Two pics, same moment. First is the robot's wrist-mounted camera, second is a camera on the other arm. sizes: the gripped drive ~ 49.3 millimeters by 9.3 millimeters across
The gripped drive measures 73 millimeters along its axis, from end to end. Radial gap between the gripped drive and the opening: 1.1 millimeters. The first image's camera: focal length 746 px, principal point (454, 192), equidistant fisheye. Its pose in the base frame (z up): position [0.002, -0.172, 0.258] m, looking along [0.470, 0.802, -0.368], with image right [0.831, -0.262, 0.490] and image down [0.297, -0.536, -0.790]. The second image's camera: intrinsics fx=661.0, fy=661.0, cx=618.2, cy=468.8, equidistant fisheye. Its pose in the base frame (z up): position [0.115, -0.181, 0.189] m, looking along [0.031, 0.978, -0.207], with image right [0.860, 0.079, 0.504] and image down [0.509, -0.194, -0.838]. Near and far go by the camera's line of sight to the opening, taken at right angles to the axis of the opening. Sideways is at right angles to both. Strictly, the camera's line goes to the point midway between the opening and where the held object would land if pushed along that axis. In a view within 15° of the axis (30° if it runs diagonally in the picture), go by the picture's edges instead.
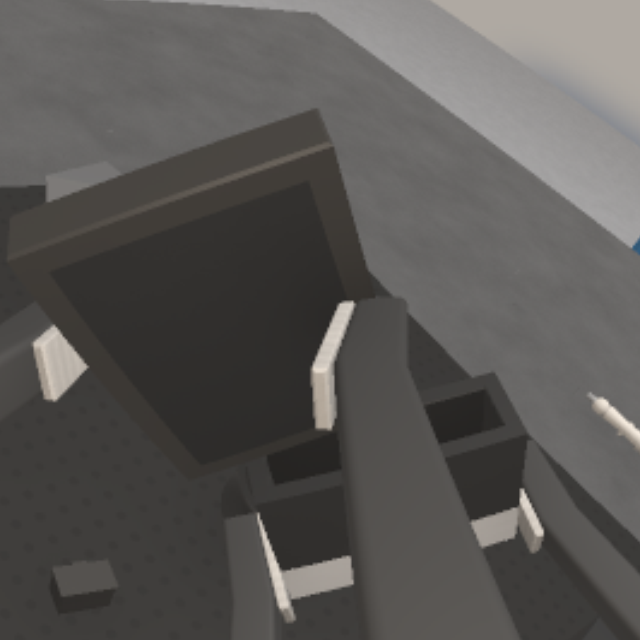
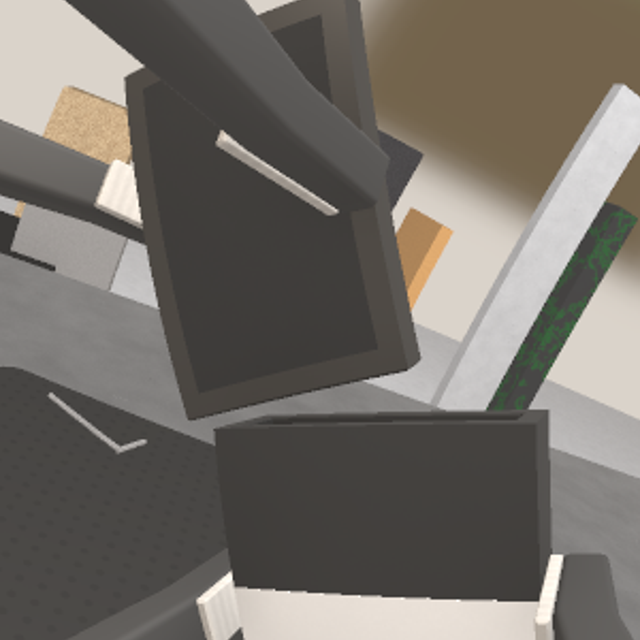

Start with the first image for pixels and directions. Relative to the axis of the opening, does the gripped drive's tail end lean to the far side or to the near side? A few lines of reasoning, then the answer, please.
Leading end at (292, 428)
50 mm back along its center line: (210, 282)
If it were straight, that would be at (250, 240)
The difference has a component of 31.2 px to the near side
At about 3.75 px/mm, that's 31.2 / 3.75 = 8.3 mm
Its tail end leans asin(8.3 / 50) = 10° that way, so its leading end points to the far side
Answer: Near side
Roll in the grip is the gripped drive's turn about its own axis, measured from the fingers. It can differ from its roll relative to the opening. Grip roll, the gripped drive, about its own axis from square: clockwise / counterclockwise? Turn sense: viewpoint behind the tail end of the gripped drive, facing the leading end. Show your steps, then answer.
Across its leading end, its midline runs from (188, 462) to (398, 389)
Square in the fingers, that would run from (189, 423) to (404, 429)
So it's rolled about 23° counterclockwise
Answer: Counterclockwise
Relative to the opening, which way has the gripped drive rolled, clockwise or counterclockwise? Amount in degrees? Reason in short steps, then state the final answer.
Across its leading end, its midline runs from (188, 462) to (398, 389)
Matched to the opening, that would run from (188, 460) to (399, 392)
So it's rolled about 1° counterclockwise
Answer: 1° counterclockwise
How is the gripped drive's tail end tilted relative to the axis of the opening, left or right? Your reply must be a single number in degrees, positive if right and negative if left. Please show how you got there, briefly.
Leading end at (292, 428)
50 mm back along its center line: (210, 282)
If it were straight, that would be at (250, 240)
The difference has a component of 41.9 px left
At about 5.99 px/mm, that's 41.9 / 5.99 = 7.0 mm
Its tail end leans asin(7.0 / 50) = 8° that way, so its leading end points right
Answer: -8
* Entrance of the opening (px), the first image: (382, 436)
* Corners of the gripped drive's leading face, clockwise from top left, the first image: (185, 446), (392, 374), (404, 405), (191, 478)
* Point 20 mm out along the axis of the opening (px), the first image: (375, 374)
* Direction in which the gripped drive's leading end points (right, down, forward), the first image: [0.09, 0.70, 0.70]
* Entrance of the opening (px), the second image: (379, 417)
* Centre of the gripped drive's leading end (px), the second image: (298, 391)
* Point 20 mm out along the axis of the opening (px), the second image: (376, 306)
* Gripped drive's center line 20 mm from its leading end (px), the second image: (274, 290)
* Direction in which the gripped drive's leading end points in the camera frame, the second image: [0.16, 0.93, 0.34]
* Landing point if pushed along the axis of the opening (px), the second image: (300, 417)
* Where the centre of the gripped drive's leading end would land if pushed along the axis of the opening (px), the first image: (295, 442)
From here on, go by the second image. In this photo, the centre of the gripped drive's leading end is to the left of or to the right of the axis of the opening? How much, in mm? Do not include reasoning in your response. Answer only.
15.1 mm left
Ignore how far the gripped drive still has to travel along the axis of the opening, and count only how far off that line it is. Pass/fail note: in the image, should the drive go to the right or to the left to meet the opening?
To the right
